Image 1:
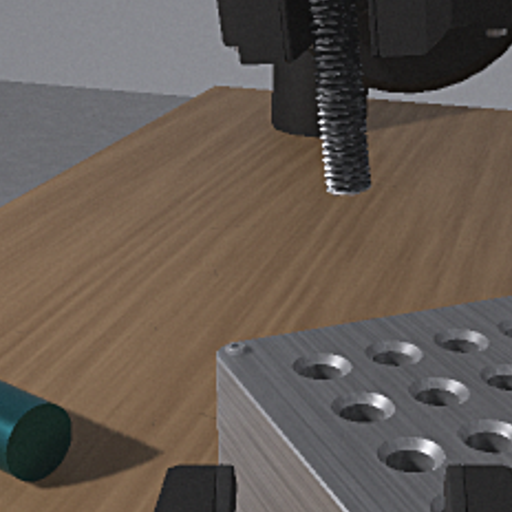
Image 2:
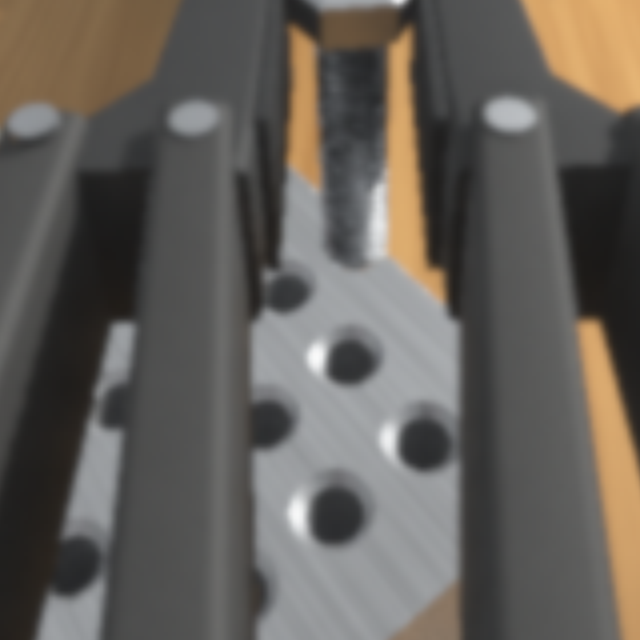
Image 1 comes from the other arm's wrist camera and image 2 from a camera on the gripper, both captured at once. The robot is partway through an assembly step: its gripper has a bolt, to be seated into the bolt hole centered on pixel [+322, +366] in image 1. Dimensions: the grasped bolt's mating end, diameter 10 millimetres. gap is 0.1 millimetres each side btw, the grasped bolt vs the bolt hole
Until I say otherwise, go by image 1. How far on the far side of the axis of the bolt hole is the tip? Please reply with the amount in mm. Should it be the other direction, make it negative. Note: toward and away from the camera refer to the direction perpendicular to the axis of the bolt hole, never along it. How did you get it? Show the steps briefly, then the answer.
Image 1: tip at (349, 189), bolt hole at (322, 366)
Image 2: tip at (354, 247), bolt hole at (422, 437)
Let g be the gap along the axis, d the offset away from image 1's camera, and s the offset to the right in image 1
s ≈ 4.9 mm
In image 1 it looks 38.0 mm out along the axis: 0.9 g + 0.45 d = 38.0
In image 2 it looks 27.6 mm out along the axis: 0.51 g - 0.86 d - 0.09 s = 27.6
Solving: g = 45.1 mm, d = -5.8 mm
=> -5.8
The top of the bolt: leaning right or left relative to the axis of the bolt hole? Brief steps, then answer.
Tip at (349, 189)
30 mm back along its center line: (335, 42)
If it were straight, that would be at (354, 42)
The difference has a component of 18.6 px left
At about 5.0 px/mm, that's 18.6 / 5.0 = 3.7 mm
Its top leans asin(3.7 / 30) = 7° that way, so its tip points right
=> left
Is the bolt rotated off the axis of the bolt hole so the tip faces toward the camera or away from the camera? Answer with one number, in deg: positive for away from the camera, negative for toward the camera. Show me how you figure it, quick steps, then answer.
If it were straight, the bolt would be seen about 73° from end-on
It's seen about 73° from end-on
Its top leans 73 - 73 = 0°
=> 0
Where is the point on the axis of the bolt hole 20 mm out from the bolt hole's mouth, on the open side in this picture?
(324, 288)
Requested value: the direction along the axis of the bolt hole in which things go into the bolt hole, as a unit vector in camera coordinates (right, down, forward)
[-0.03, 0.88, 0.48]
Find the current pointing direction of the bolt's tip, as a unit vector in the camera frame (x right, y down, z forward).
[0.09, 0.87, 0.48]
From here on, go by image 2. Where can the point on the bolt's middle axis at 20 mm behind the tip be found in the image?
(353, 148)
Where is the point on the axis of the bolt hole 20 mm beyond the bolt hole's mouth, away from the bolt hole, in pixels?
(411, 370)
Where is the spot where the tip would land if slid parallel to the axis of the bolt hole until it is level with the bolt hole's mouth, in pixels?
(387, 414)
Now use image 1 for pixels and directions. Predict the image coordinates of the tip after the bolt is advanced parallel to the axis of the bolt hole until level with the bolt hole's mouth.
(342, 377)
